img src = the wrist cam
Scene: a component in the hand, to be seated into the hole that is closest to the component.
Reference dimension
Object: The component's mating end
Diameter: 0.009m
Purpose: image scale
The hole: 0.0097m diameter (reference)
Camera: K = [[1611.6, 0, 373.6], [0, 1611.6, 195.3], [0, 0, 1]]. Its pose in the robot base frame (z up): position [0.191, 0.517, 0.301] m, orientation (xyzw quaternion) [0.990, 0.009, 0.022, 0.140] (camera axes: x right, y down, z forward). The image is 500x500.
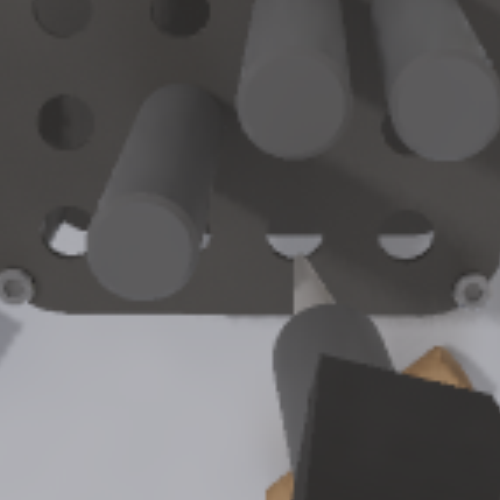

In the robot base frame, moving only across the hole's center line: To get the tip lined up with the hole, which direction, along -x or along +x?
-x
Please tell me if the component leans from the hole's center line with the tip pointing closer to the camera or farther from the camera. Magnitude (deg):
3.1° farther
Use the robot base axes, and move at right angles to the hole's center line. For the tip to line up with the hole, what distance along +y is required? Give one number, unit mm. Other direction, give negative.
-3.6
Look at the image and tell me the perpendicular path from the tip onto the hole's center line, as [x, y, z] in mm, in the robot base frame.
[-0.9, -3.6, 0.0]
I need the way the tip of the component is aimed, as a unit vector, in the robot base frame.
[-0.08, -0.05, -1.00]
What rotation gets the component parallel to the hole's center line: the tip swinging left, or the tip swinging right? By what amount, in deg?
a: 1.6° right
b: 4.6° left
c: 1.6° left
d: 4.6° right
d
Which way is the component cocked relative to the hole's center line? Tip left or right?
left
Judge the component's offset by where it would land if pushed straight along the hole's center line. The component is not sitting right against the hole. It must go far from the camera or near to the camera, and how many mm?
Far from the camera, by 3.6 mm.
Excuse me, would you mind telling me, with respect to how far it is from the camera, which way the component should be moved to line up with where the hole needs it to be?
Farther from the camera
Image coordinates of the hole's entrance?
(294, 235)
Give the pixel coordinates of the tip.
(299, 258)
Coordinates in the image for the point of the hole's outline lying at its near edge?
(295, 208)
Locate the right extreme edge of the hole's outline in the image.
(323, 235)
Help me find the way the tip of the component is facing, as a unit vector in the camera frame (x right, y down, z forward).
[-0.12, -0.23, 0.97]
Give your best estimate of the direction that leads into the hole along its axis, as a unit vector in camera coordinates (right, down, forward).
[-0.04, -0.28, 0.96]
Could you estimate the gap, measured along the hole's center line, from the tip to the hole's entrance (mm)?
23.7
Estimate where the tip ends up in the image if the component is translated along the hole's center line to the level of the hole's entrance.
(300, 215)
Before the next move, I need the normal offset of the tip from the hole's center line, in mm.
3.7
